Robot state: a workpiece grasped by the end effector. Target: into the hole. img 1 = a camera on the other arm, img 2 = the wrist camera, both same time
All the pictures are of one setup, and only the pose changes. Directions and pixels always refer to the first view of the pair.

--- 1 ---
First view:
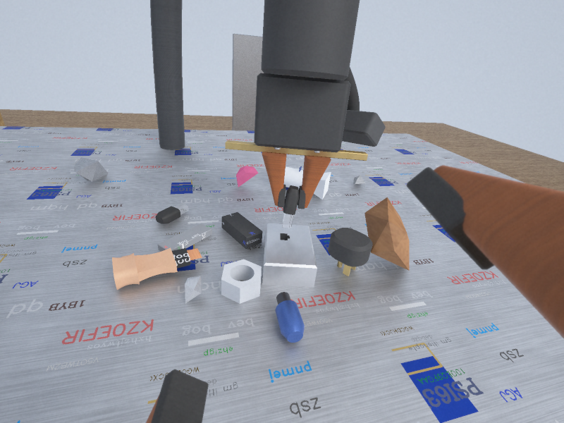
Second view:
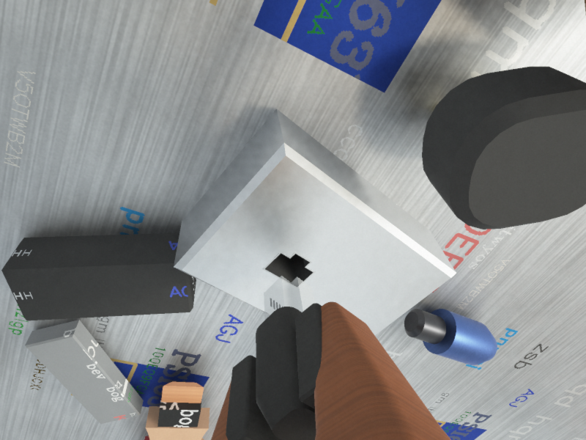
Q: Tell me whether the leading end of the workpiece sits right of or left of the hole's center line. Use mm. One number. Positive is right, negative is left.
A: 0.6
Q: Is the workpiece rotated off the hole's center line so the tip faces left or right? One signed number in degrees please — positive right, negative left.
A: -6
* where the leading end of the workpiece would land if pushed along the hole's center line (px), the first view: [284, 235]
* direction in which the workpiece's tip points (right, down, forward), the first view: [-0.20, 0.92, 0.34]

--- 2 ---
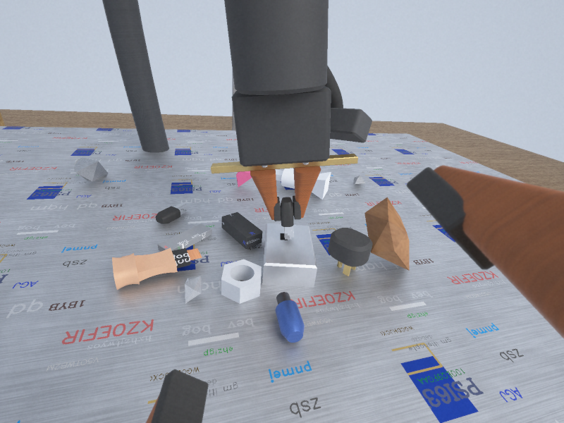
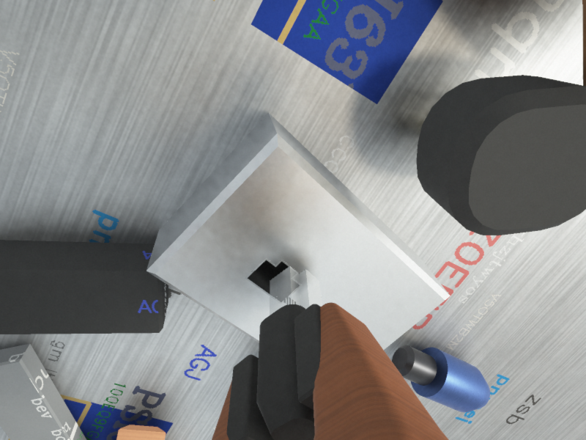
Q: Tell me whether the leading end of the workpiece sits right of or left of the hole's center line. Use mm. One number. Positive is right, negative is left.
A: 4.2
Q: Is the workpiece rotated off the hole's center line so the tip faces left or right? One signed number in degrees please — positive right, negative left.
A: 8
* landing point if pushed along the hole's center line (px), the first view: [287, 238]
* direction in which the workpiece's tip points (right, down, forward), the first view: [0.05, 0.88, 0.47]
